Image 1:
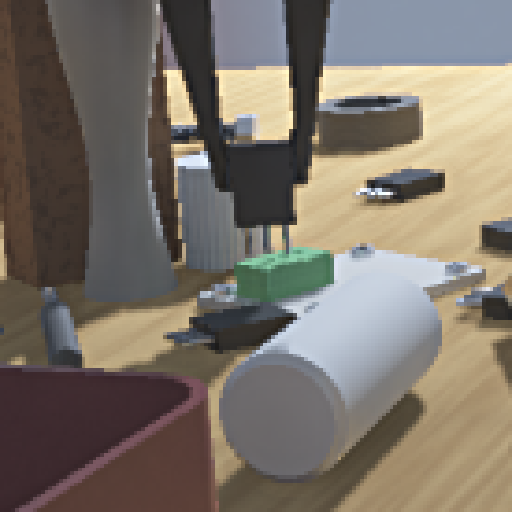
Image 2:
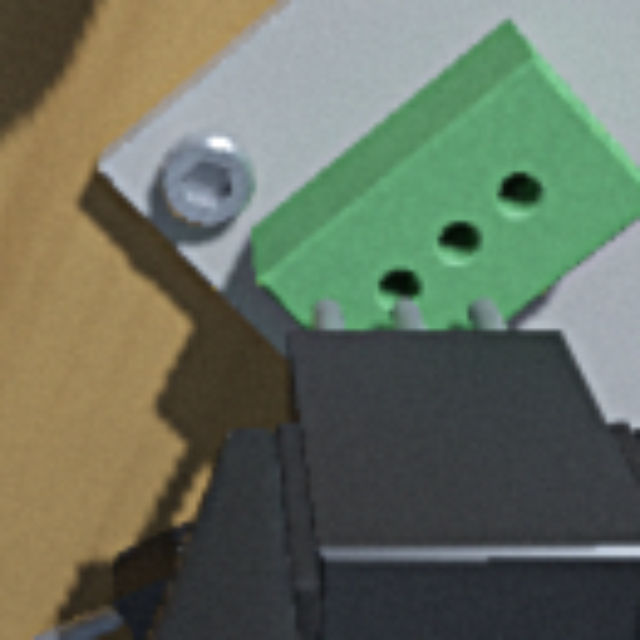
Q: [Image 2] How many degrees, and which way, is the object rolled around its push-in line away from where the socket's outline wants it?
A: 42° clockwise.
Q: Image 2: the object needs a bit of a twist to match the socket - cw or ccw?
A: ccw
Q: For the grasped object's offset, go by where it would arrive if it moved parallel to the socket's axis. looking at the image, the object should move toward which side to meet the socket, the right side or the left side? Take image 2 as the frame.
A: the right side
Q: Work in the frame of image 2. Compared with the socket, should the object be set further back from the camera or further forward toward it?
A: Further forward
